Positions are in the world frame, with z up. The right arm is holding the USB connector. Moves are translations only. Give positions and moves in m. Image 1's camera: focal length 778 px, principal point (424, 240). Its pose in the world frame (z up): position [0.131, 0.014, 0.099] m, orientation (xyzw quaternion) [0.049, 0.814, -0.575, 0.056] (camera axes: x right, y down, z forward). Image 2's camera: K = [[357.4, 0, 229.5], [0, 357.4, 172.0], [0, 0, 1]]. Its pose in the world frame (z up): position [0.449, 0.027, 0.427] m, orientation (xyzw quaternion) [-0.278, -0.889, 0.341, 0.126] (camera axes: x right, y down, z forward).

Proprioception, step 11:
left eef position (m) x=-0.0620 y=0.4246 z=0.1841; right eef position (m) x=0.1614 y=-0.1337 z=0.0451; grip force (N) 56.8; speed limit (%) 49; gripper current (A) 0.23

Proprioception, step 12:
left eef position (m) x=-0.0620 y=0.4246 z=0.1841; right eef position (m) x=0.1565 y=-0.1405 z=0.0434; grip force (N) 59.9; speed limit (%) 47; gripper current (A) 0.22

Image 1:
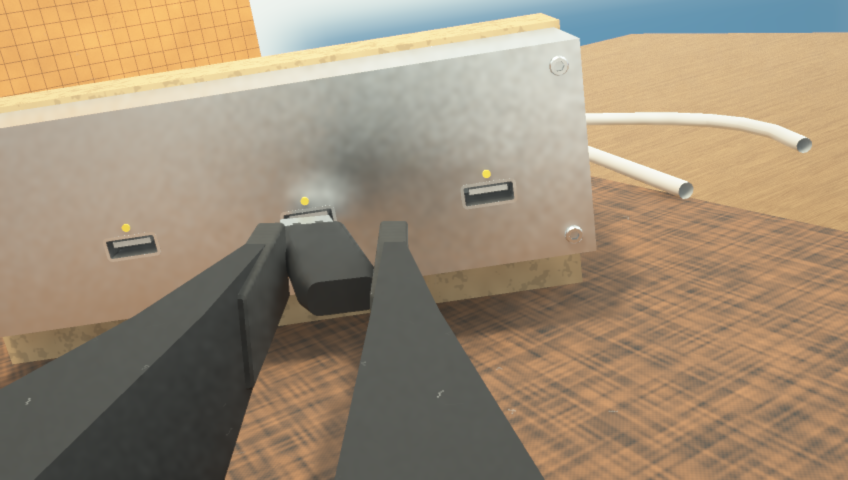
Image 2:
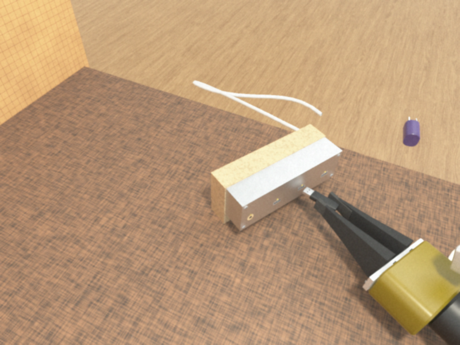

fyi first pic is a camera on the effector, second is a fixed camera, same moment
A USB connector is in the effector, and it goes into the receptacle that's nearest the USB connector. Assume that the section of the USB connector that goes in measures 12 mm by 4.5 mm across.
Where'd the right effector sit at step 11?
x=0.1614 y=-0.1337 z=0.0451

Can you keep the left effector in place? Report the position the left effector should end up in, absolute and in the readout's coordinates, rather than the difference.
x=-0.0620 y=0.4246 z=0.1841

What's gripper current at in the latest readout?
0.22 A
